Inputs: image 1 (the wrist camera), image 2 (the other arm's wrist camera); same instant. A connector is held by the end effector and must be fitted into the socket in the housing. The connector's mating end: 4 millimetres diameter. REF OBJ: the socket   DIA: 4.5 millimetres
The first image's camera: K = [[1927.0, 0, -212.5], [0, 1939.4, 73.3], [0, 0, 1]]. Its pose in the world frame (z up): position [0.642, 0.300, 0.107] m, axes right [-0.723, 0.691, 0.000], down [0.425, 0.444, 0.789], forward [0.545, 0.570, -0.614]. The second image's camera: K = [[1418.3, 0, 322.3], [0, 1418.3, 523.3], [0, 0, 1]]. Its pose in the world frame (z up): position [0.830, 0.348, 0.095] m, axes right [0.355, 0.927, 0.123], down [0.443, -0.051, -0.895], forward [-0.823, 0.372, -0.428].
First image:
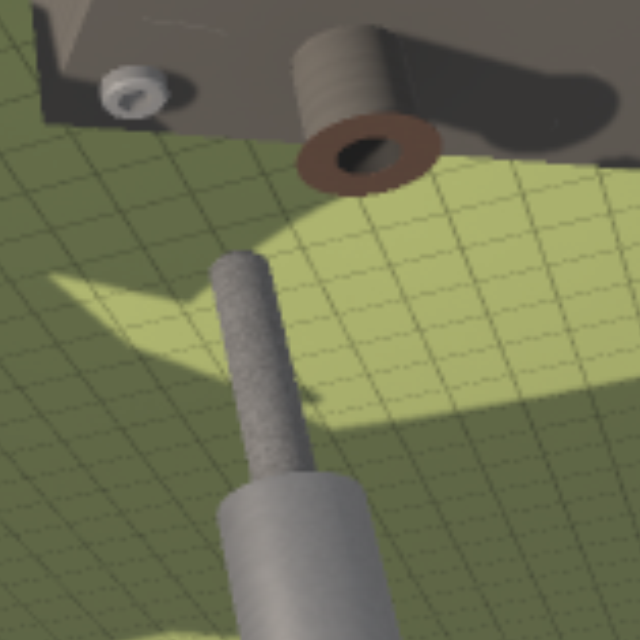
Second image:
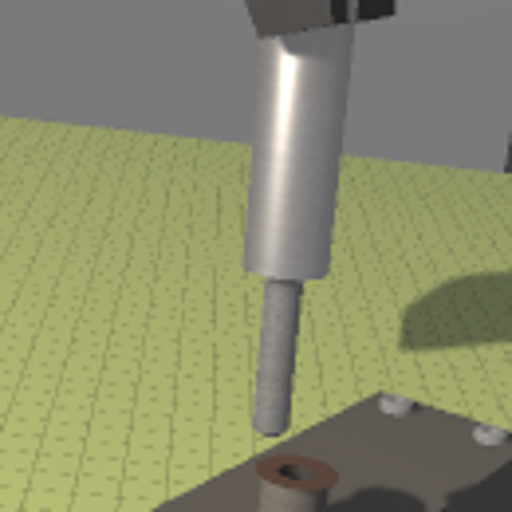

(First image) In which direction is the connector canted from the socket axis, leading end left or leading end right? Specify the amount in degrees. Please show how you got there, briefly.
Leading end at (237, 261)
20 mm back along its center line: (297, 536)
If it were straight, that would be at (284, 541)
The difference has a component of 13.6 px right
At about 16.86 px/mm, that's 13.6 / 16.86 = 0.8 mm
Its back end leans asin(0.8 / 20) = 2° that way, so its leading end points left
Answer: Left, 2 degrees

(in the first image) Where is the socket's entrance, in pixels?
(368, 155)

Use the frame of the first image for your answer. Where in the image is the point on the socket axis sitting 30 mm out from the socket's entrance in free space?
(460, 563)

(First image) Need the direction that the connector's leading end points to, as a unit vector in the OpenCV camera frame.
[-0.03, -0.77, 0.64]

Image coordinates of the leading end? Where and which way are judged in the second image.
(269, 432)

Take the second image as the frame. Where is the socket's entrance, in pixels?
(297, 472)

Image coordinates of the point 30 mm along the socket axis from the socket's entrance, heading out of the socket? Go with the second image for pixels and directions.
(329, 220)

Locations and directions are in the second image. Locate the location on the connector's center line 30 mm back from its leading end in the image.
(296, 151)

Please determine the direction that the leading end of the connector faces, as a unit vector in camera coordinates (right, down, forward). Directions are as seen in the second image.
[-0.10, 0.91, 0.39]

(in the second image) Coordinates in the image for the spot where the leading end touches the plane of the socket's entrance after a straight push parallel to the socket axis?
(261, 503)

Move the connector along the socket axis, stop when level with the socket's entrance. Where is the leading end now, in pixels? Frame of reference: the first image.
(220, 157)

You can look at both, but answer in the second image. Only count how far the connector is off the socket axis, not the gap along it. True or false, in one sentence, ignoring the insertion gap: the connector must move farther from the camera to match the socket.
True, it must move farther from the camera.

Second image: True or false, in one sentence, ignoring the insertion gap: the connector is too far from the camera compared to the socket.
False, it is not too far from the camera.

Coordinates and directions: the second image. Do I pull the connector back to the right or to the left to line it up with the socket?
right

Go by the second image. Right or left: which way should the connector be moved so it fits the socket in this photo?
right
